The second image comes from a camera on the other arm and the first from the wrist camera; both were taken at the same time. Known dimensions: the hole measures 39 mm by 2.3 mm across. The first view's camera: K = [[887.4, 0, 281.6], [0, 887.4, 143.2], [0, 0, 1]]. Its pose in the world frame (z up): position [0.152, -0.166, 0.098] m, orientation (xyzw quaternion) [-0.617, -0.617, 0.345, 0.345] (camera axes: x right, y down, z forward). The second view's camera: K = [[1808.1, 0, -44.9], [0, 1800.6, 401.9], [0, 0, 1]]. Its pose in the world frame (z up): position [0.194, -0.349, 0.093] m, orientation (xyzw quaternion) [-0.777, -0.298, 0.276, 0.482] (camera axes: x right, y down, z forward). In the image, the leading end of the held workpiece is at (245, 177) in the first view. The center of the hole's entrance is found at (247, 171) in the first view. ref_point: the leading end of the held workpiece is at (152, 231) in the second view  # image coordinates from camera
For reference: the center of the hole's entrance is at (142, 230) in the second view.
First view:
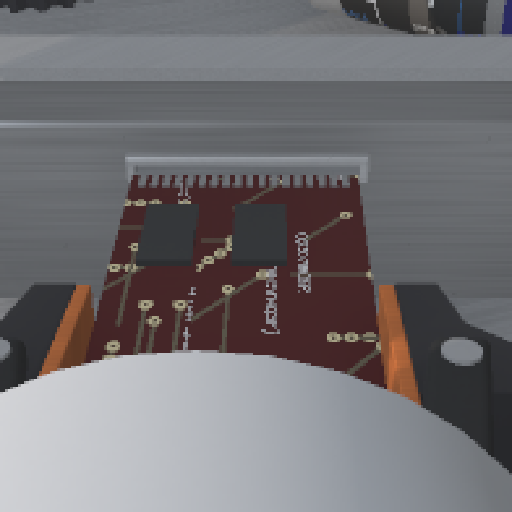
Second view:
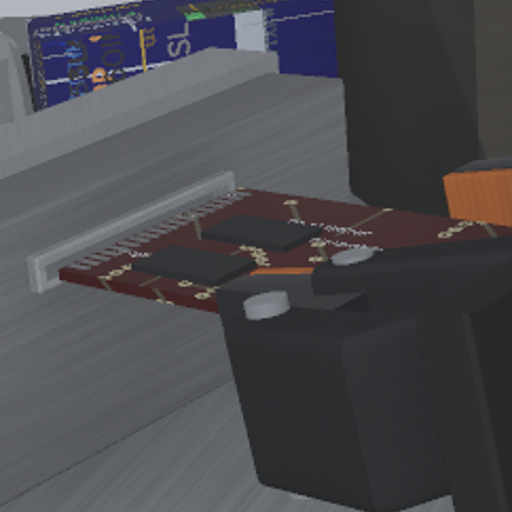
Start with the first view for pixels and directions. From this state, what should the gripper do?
It's lined up and straight, so slide it straight in.
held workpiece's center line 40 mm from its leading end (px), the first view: (234, 347)
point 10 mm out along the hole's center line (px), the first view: (245, 205)
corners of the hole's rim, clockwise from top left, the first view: (134, 165), (360, 165), (360, 176), (135, 176)
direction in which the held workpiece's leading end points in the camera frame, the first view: [0.00, -0.53, 0.85]
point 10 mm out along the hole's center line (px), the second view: (196, 239)
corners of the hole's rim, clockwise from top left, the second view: (45, 265), (229, 183), (230, 197), (47, 281)
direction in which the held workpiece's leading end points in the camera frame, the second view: [-0.67, -0.20, 0.71]
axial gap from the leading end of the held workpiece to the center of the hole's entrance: 2.2 mm
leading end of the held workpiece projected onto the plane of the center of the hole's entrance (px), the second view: (140, 229)
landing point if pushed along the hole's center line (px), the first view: (246, 170)
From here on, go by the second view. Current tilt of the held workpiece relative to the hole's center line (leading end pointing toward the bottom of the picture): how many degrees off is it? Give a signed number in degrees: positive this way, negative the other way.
0
